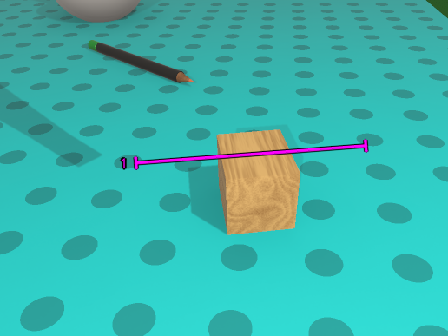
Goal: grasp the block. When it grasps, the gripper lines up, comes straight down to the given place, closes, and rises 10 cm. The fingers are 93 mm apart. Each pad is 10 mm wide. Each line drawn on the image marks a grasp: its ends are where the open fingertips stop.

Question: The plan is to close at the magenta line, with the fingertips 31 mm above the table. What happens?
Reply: The fingers miss it, and close on air.
